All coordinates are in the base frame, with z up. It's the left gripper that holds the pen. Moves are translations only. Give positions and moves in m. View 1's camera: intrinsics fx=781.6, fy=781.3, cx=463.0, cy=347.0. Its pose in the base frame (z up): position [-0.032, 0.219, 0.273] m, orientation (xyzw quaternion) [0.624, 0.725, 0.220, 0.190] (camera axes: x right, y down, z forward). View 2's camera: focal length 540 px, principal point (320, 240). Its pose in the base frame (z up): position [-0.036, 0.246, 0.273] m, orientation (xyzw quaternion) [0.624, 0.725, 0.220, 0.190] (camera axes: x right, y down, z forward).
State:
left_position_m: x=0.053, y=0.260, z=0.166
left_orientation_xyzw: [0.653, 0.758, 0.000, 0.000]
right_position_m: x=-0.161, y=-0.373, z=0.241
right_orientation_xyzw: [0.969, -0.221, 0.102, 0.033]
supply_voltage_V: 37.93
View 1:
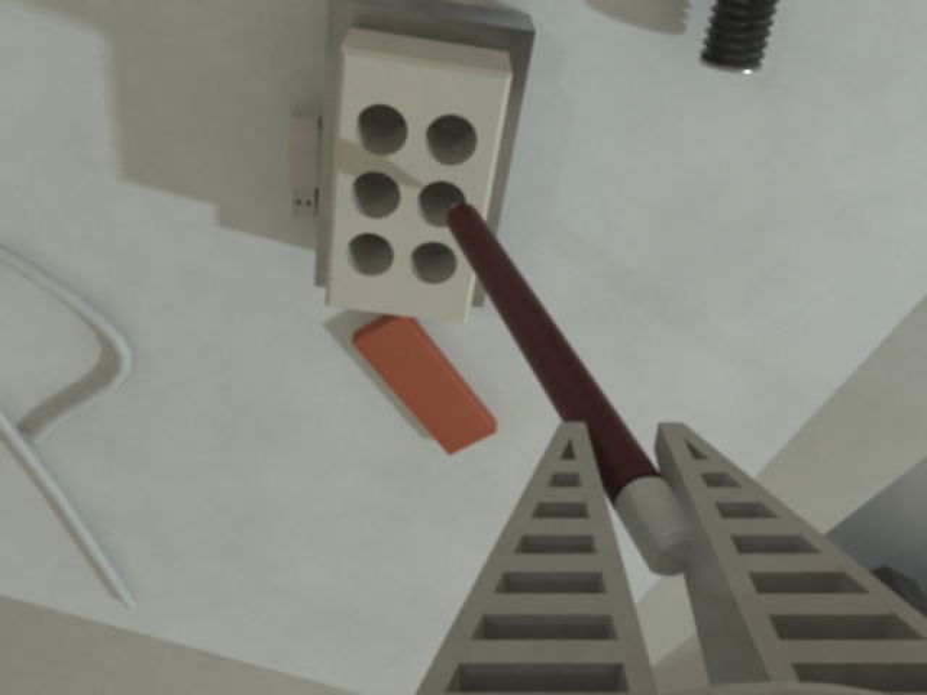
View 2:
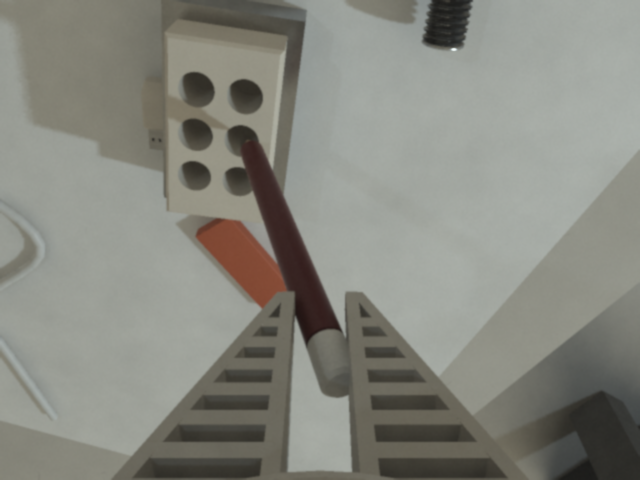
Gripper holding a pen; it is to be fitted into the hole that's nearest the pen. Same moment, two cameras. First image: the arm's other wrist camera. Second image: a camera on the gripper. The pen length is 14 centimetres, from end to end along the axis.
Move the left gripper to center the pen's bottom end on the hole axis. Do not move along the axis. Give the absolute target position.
x=0.056, y=0.257, z=0.166
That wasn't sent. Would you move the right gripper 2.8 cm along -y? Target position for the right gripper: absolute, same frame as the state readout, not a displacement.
x=-0.161, y=-0.401, z=0.241
